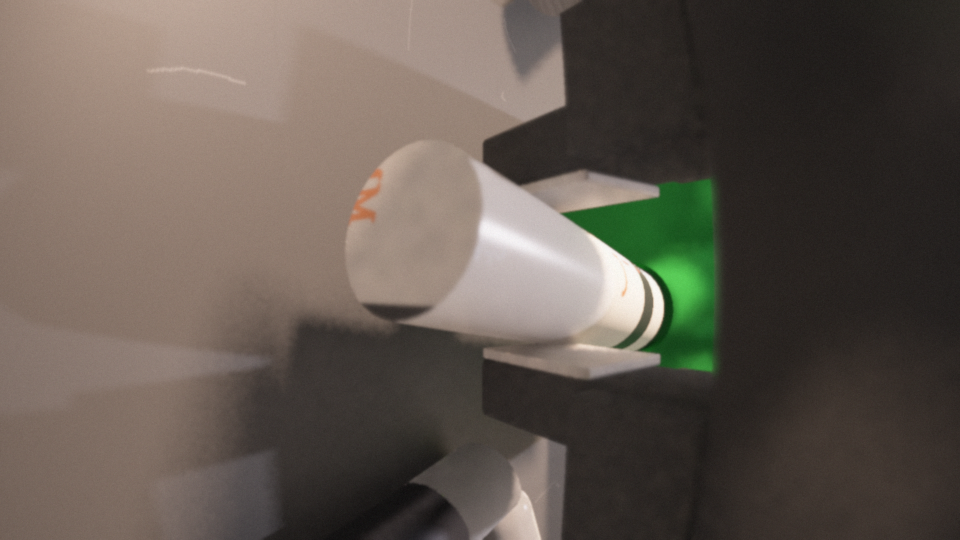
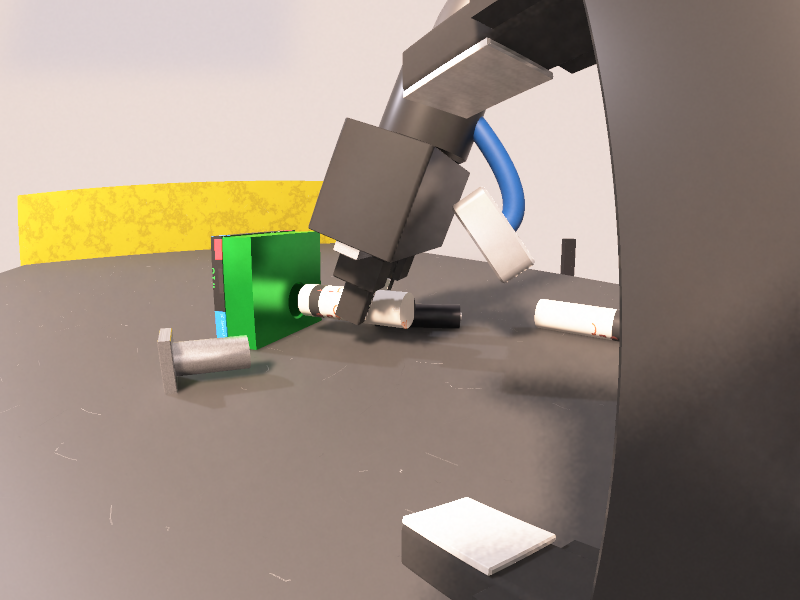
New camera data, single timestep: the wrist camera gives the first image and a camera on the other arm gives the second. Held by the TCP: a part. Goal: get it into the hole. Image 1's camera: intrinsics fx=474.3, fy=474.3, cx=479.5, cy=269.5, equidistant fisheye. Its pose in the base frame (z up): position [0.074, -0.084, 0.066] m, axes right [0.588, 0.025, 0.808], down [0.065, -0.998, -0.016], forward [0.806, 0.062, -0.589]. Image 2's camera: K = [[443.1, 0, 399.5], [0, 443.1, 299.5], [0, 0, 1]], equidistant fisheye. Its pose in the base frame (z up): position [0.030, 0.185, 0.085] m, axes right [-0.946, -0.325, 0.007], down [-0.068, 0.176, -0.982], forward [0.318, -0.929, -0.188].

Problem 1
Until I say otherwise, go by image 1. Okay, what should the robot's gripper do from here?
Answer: Tilt the part's tail end 8° toward the bottom of the picture, pivoting on its tip. Move the part 0.0010 m further from the camera. Then slide it straight in.
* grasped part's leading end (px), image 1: (621,309)
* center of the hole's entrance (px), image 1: (627,309)
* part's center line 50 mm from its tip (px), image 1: (528,273)
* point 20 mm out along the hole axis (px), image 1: (601,310)
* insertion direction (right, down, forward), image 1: [0.59, 0.06, 0.81]
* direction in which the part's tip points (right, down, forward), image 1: [0.58, 0.20, 0.79]
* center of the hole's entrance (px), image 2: (298,300)
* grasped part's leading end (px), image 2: (307,299)
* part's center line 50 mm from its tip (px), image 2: (367,306)
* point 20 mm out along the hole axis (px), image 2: (322,302)
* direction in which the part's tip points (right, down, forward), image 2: [-0.89, -0.09, 0.44]
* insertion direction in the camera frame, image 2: [-0.95, -0.07, 0.32]
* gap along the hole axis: 0.0083 m
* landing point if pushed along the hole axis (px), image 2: (298,298)
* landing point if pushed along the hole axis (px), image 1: (630,309)

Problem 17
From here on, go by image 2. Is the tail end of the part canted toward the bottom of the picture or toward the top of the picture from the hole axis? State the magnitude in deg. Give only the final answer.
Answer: down, 1°
